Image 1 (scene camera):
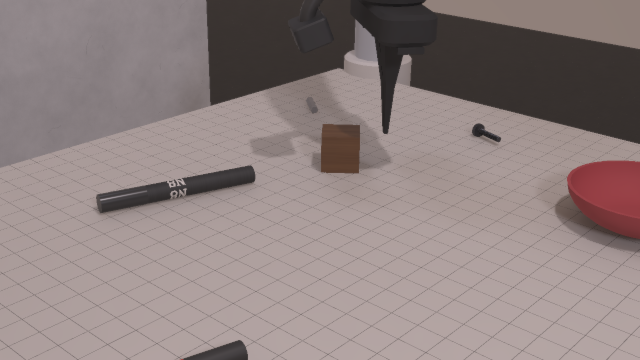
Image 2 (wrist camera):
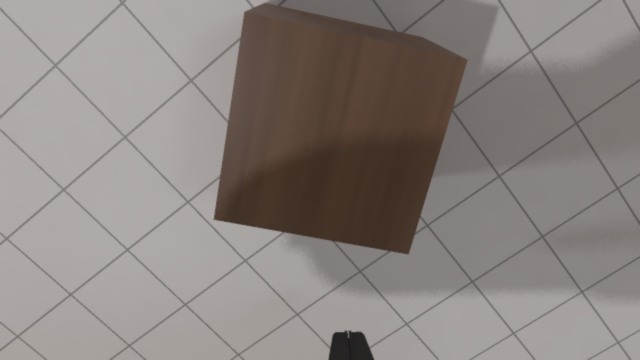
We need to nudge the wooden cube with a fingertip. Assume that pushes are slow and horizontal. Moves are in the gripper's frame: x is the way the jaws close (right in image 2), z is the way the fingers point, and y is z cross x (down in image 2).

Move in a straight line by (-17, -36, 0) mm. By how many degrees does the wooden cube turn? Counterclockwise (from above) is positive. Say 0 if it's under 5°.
-21

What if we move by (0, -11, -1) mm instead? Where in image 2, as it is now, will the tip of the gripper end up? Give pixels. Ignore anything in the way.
(348, 298)

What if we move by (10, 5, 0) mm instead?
(393, 354)
